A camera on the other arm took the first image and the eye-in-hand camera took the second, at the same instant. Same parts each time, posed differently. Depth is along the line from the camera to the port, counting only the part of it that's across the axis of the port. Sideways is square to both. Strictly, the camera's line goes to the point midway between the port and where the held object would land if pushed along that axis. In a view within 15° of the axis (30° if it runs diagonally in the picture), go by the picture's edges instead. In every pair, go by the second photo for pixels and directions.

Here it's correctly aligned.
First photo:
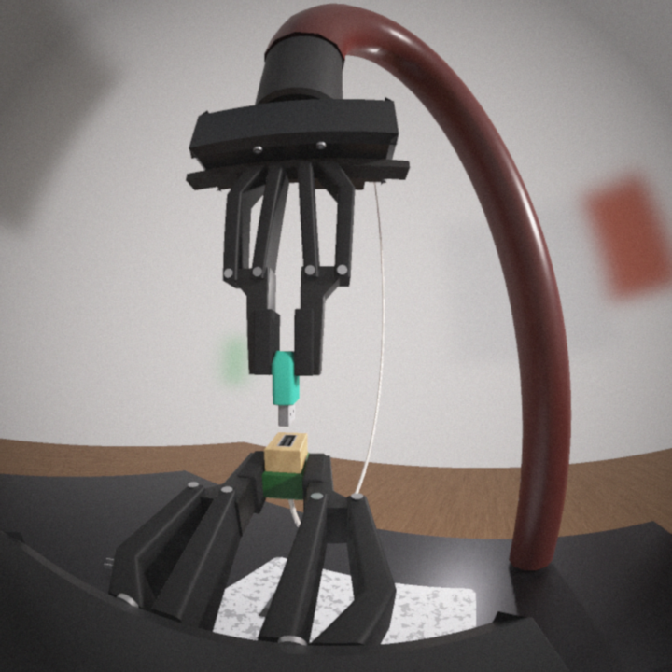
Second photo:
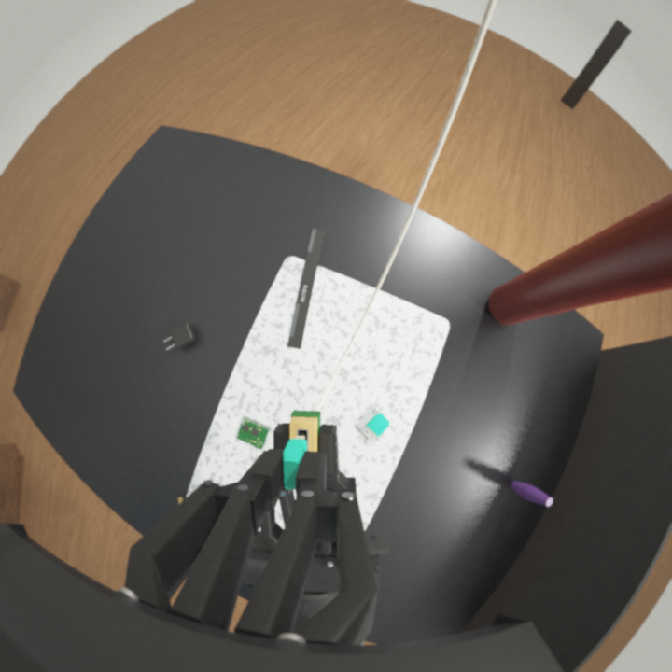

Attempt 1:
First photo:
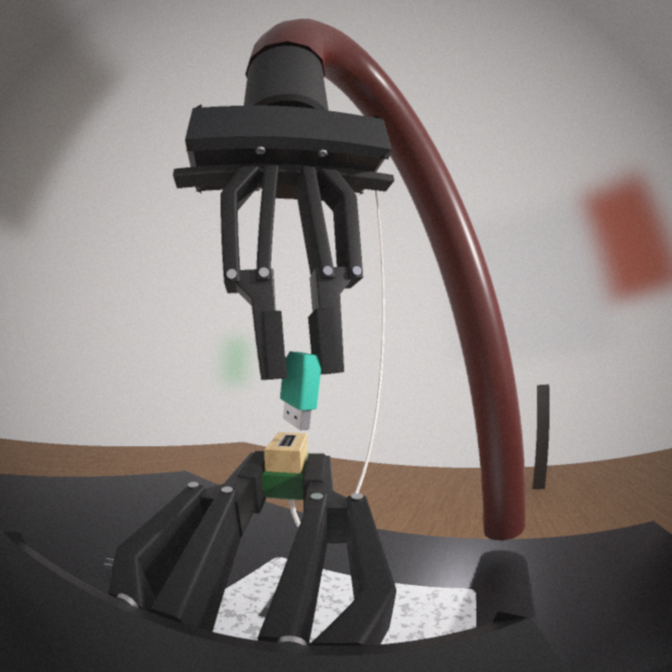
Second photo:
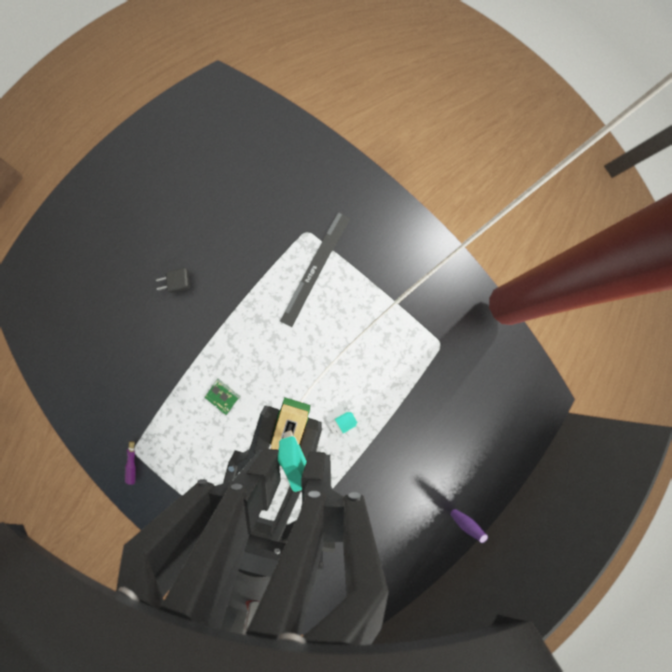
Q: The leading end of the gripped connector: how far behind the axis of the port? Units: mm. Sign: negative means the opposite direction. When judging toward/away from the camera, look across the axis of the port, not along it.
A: 1.6

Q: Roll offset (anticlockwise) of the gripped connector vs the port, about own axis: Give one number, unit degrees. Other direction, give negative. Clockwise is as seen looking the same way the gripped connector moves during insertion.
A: 36

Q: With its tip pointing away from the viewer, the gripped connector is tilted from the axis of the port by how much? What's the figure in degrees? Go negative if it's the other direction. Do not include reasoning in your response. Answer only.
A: -3

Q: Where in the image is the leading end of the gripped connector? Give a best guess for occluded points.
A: [292, 444]

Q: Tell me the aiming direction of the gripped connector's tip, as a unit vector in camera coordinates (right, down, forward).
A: [-0.15, -0.16, 0.98]

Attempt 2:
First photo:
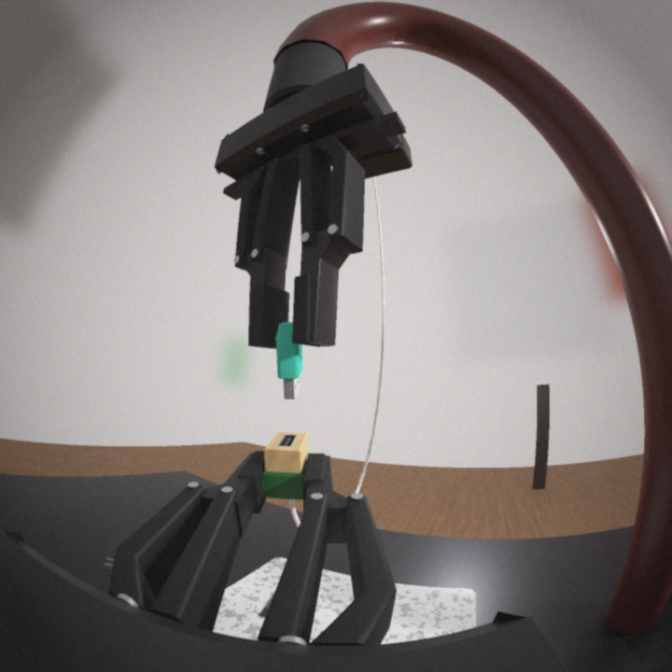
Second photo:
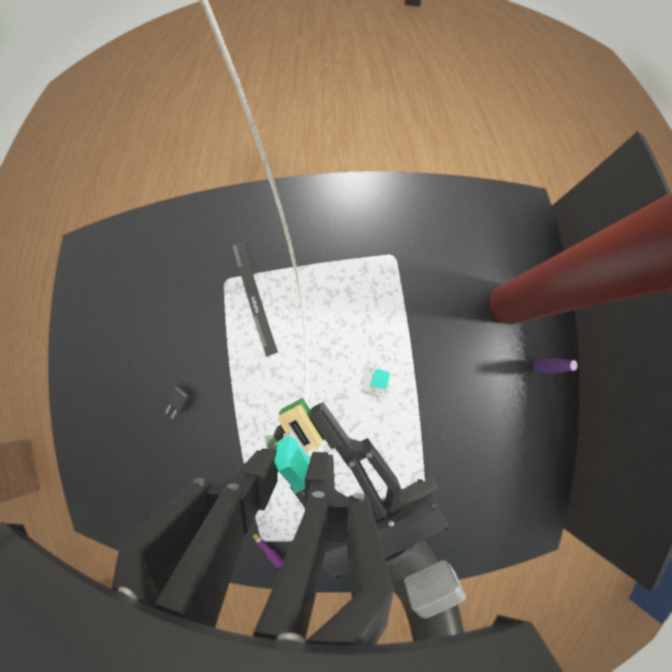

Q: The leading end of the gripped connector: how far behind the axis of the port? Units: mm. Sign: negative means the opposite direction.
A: -3.4

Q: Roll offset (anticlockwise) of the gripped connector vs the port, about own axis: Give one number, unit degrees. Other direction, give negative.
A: 2

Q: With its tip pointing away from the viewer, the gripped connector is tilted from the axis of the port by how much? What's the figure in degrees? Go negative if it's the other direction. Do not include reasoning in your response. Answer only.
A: -6

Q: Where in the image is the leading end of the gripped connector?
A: [296, 443]

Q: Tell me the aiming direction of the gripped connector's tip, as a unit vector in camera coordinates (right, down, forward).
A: [-0.07, -0.20, 0.98]

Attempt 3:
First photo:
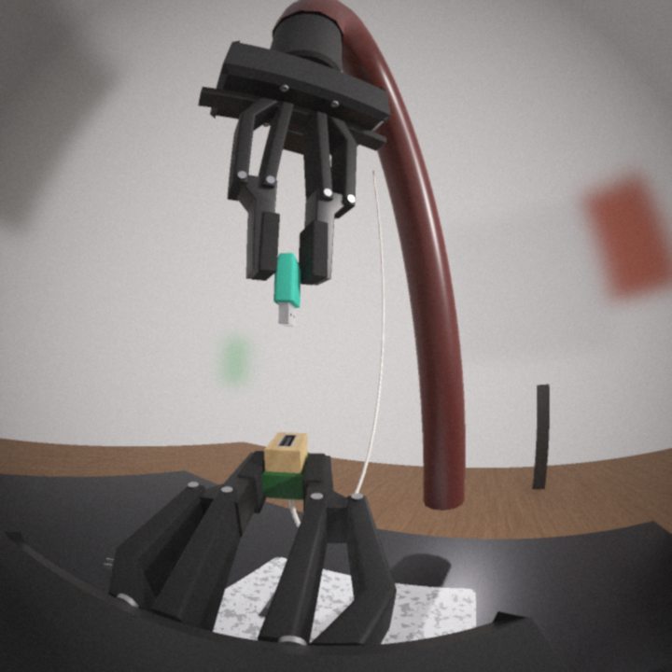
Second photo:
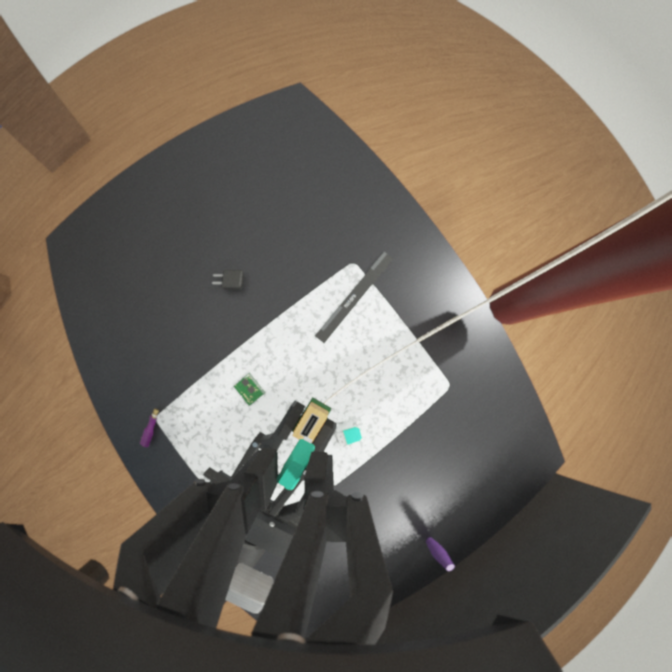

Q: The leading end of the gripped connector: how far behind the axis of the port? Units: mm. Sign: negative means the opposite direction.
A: -2.6

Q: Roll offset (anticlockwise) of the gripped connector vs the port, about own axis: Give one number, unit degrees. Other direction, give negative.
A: 0

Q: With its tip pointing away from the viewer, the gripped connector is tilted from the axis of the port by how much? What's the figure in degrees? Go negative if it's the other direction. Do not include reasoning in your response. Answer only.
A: 0

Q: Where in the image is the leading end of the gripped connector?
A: [300, 450]

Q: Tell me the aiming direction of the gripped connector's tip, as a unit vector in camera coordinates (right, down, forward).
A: [0.02, 0.00, 1.00]
